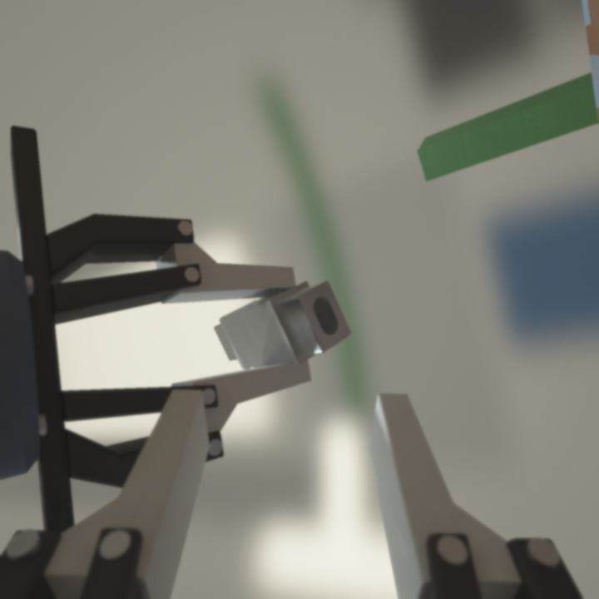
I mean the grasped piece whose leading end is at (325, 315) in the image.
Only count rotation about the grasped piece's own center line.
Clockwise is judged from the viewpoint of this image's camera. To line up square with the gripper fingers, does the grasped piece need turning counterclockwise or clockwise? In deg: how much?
clockwise, 19°

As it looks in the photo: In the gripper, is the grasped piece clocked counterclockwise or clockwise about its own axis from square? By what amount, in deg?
counterclockwise, 19°

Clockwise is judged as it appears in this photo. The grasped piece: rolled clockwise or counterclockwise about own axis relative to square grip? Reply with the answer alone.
counterclockwise
